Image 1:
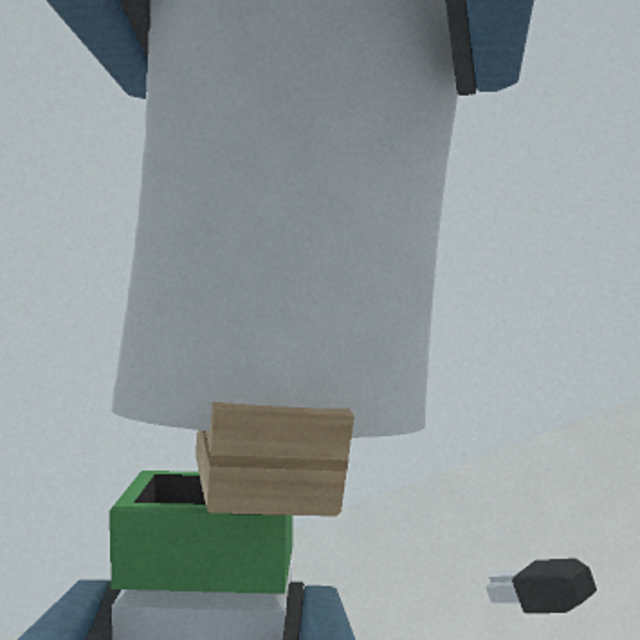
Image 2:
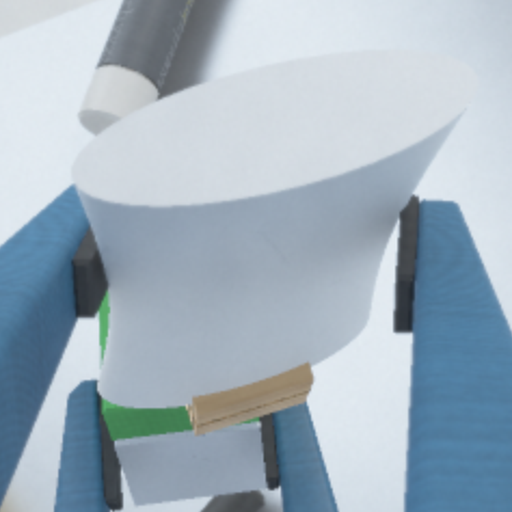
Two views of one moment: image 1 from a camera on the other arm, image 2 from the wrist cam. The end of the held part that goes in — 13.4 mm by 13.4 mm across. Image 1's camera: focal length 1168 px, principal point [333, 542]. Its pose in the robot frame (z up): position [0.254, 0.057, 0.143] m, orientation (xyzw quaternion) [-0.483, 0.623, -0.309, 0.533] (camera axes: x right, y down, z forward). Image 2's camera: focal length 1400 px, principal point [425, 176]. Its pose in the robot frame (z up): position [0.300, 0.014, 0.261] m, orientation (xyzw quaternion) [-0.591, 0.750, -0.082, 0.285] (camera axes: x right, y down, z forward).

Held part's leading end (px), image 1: [265, 488]
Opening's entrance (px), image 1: [207, 489]
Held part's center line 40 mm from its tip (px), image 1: [307, 74]
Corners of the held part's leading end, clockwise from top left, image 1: [198, 462], [314, 466], [336, 516], [209, 512]
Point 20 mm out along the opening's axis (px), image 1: [206, 301]
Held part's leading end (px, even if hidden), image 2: [233, 367]
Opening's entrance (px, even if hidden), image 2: [174, 334]
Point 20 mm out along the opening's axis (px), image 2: [157, 253]
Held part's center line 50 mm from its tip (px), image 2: [266, 209]
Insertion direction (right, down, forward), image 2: [-0.06, 0.54, 0.84]
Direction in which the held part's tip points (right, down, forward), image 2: [-0.18, 0.39, 0.90]
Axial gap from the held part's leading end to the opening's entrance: 1.7 mm
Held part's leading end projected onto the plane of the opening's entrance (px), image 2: [234, 373]
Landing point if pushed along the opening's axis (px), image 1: [264, 504]
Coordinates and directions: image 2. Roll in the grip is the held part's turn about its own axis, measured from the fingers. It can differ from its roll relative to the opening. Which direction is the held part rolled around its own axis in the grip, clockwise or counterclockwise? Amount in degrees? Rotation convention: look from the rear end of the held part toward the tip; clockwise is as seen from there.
Counterclockwise, 22.8 degrees
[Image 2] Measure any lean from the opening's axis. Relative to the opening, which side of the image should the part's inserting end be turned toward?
Right
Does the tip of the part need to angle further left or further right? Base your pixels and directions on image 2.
Further right
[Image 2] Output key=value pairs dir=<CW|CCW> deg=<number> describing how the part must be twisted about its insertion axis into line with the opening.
dir=CW deg=12.2
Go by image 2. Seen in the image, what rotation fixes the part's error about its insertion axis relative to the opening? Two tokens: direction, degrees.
clockwise 12.2
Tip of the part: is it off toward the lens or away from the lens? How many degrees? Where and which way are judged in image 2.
Away from the lens, 10.2°
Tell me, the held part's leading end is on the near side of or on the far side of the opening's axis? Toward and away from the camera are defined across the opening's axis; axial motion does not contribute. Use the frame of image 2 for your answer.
Near side
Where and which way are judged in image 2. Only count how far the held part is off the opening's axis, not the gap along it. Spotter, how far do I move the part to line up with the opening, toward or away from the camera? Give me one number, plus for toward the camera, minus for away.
-6.6 mm
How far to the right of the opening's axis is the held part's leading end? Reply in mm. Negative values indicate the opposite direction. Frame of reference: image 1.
6.0
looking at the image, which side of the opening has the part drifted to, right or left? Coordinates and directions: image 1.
right
